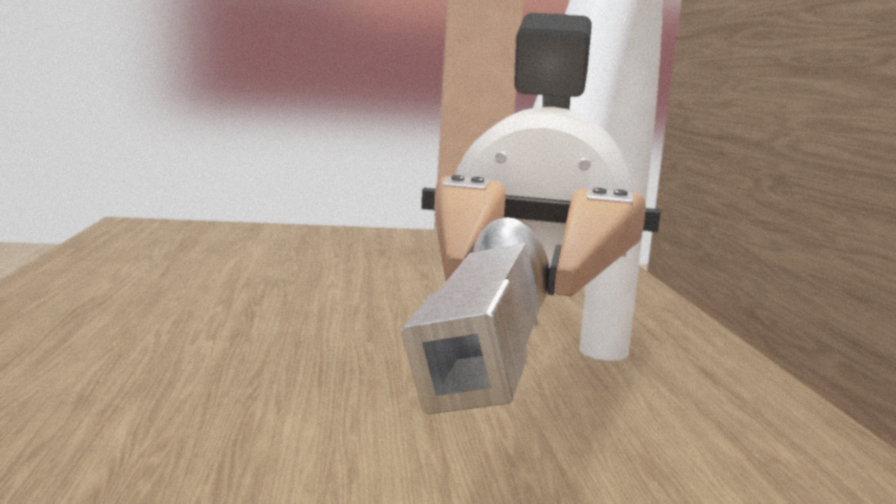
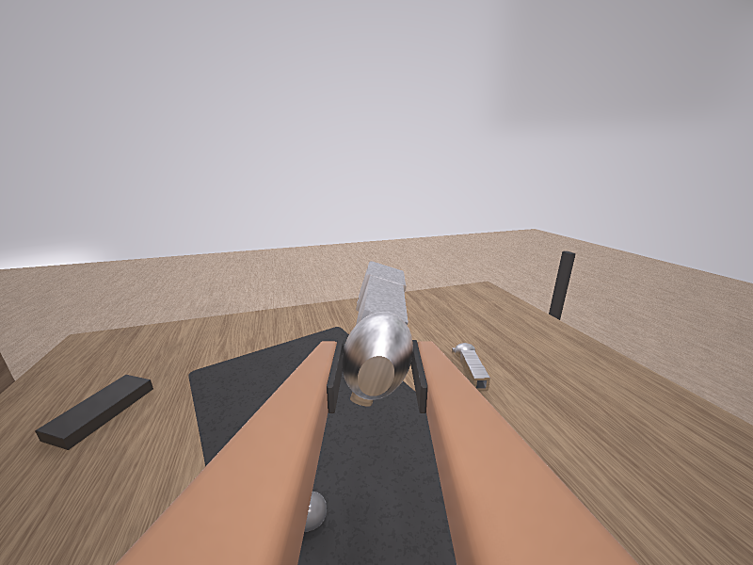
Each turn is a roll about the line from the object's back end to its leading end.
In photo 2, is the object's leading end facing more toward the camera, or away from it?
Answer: Away
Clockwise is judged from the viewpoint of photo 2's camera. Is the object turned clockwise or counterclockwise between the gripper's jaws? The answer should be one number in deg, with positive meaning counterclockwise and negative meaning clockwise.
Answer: -18
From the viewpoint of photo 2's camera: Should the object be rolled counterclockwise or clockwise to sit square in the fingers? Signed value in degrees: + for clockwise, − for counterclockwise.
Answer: -18
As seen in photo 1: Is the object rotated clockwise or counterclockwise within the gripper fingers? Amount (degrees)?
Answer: Counterclockwise, 18°
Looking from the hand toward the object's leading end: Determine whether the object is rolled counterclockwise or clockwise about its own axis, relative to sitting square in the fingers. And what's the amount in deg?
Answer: Clockwise, 18°
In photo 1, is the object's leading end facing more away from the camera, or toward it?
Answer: Toward
